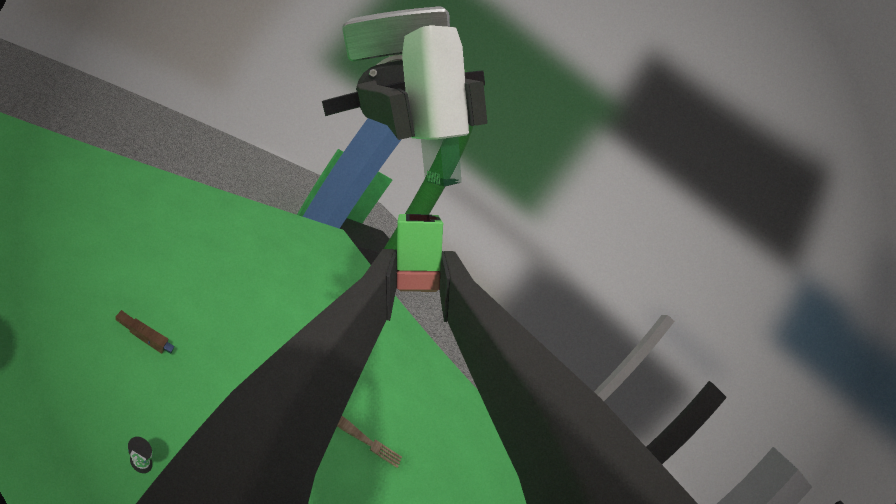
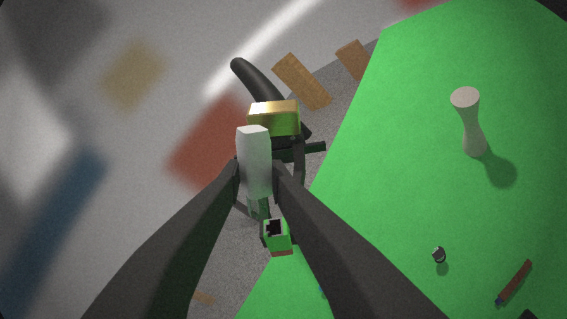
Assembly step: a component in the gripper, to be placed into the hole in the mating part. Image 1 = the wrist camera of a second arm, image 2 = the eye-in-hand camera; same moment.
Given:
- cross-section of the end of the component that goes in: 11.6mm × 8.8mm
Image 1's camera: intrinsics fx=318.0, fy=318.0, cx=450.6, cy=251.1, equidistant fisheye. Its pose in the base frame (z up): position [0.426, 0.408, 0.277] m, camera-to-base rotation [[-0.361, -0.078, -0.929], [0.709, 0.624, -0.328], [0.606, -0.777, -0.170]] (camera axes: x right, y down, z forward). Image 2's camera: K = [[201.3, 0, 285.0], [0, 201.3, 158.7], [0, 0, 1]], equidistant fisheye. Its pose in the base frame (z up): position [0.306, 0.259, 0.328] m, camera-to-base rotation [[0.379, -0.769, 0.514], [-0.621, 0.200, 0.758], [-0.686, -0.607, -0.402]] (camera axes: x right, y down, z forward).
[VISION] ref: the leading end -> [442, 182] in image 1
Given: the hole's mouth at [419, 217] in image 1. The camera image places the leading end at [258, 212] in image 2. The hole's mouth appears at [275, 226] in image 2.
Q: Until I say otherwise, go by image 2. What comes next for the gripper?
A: Swing the component's rear end 11.1° left and 6.7° to the near side, pivoting on its leading end. Turn it 26.4° clockwise, as seen from its rear end. Move the component 6.2 mm right and 3.5 mm to the near side. Then guide it straight in.
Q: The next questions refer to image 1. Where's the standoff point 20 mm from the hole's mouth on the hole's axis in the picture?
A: [422, 157]
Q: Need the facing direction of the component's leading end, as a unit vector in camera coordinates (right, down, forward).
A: [0.08, 0.90, 0.44]
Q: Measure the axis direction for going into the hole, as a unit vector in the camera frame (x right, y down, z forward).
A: [-0.06, 0.96, 0.27]
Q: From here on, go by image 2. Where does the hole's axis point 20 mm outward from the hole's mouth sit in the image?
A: [267, 204]
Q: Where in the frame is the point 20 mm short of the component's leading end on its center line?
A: [255, 182]
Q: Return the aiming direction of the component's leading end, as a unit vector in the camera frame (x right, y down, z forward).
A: [0.01, 0.92, 0.39]
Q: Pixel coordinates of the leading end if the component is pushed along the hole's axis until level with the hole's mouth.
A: [264, 226]
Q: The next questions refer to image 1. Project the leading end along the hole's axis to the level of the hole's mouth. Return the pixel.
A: [440, 219]
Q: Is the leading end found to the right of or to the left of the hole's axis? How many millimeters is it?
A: 7.0 mm right
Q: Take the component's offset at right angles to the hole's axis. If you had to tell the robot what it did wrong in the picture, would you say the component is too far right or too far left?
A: I'd say it's too far right.
